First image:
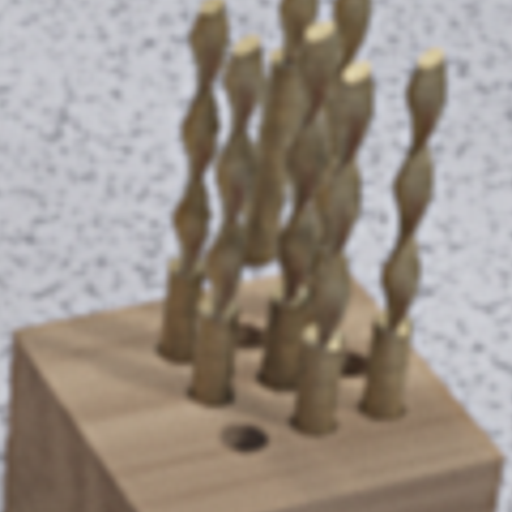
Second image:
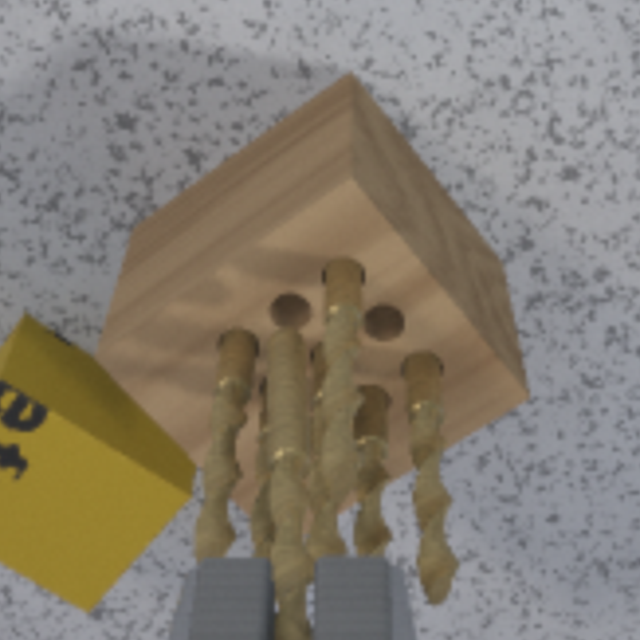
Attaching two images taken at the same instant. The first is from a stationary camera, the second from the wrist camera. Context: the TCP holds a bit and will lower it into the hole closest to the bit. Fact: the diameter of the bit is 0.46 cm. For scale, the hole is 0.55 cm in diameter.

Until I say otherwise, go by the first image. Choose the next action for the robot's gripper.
Tilt the bit's rear end 3.0° left, pivoting on its leading end. Shift the bit 0.0012 m towards the camera. Then push it straight in.
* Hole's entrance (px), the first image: [246, 336]
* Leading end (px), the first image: [255, 260]
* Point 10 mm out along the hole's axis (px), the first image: [254, 264]
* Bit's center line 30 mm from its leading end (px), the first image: [294, 30]
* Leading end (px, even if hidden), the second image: [286, 342]
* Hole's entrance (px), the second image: [290, 311]
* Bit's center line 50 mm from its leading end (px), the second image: [295, 609]
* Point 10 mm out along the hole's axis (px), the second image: [287, 351]
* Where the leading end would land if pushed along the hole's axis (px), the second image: [289, 303]
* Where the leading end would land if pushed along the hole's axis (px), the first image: [247, 331]
